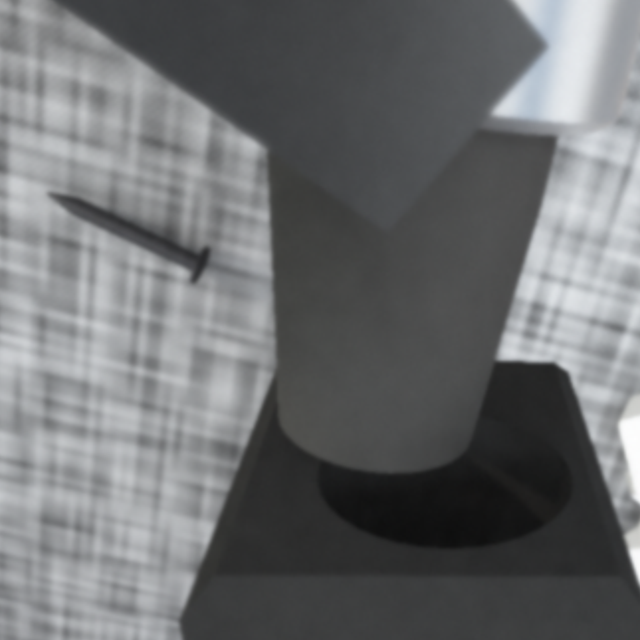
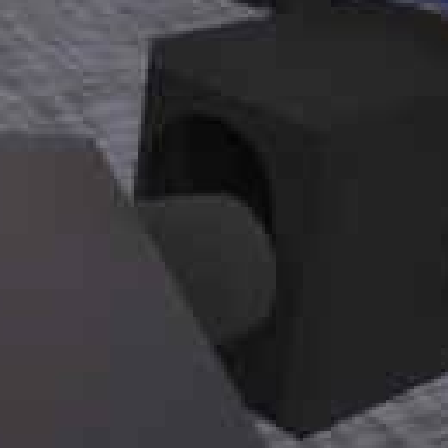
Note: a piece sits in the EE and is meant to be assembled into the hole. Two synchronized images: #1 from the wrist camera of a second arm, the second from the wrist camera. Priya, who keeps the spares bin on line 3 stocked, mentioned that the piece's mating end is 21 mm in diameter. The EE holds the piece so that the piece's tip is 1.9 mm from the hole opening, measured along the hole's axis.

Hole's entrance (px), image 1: (446, 472)
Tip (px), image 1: (377, 420)
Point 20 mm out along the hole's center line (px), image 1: (453, 241)
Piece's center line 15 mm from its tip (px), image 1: (397, 259)
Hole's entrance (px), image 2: (206, 201)
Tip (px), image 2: (226, 264)
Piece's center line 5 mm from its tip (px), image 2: (194, 271)
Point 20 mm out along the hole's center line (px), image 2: (86, 236)
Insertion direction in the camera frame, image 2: [0.78, -0.25, 0.58]
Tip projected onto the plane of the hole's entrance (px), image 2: (237, 260)
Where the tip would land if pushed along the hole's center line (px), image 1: (377, 439)

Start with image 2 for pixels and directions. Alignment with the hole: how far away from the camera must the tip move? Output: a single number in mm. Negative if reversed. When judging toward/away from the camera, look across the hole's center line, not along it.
2.0

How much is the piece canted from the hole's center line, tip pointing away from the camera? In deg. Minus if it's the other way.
-5.8

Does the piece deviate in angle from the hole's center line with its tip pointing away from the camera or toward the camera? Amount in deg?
Toward, 5.8°

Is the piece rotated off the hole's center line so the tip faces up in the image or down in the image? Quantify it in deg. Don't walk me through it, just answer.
Down, 4.5°

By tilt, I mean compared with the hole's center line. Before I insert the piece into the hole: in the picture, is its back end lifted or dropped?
Lifted

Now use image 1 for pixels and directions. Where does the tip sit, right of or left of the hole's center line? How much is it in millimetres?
Left, 6.1 mm

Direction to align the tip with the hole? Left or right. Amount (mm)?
Right, 6.1 mm
